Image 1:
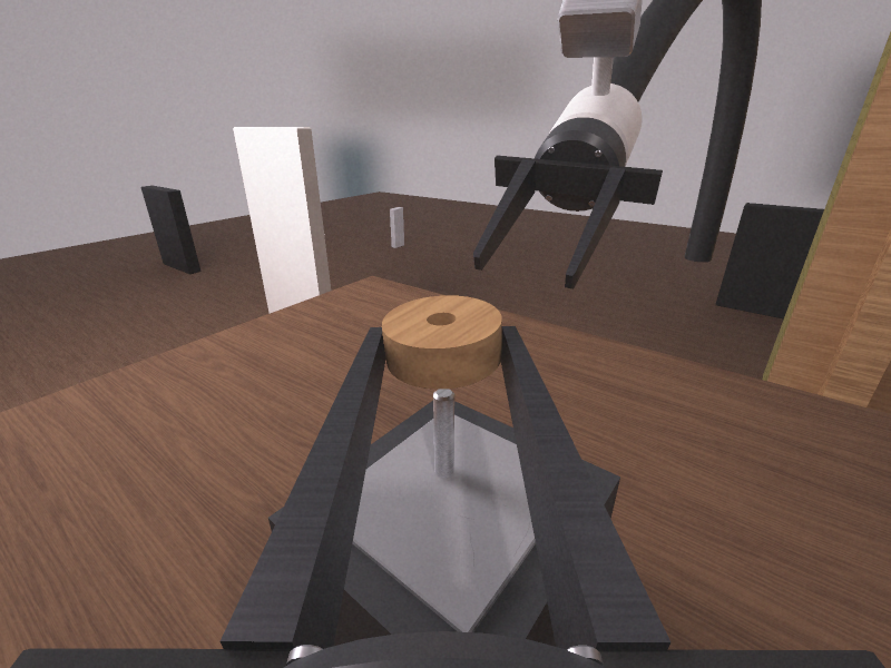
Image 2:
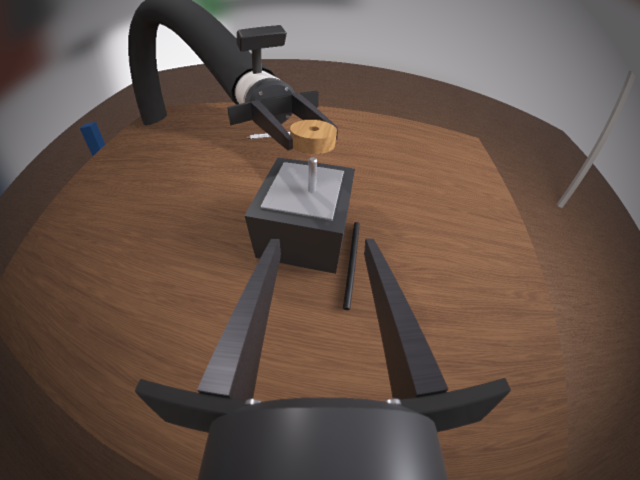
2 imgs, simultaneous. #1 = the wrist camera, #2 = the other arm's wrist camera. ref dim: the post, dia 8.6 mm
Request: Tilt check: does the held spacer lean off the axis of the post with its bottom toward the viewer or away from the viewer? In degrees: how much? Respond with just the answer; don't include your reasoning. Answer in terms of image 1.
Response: 1° away
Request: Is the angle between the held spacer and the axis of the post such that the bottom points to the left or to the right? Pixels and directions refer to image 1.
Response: Right
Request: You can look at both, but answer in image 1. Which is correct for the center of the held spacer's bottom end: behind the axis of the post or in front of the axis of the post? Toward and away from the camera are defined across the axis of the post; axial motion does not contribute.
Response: In front
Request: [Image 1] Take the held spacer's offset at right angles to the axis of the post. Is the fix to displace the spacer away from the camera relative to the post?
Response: Yes
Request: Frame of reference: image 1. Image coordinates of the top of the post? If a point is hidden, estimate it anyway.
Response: (444, 392)
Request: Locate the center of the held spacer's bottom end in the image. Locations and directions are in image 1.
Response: (443, 356)
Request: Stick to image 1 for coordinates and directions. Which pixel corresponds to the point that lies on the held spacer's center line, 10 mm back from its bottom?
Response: (442, 333)
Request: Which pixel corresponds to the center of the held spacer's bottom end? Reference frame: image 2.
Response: (312, 143)
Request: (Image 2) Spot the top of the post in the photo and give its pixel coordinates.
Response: (312, 159)
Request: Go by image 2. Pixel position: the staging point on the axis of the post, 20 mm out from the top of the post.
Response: (313, 141)
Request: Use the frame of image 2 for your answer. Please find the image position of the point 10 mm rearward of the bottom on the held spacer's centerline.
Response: (313, 134)
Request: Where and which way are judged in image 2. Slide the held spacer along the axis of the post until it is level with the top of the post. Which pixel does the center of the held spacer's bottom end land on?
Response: (312, 158)
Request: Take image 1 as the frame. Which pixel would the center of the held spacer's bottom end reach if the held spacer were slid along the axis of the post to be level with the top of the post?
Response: (444, 395)
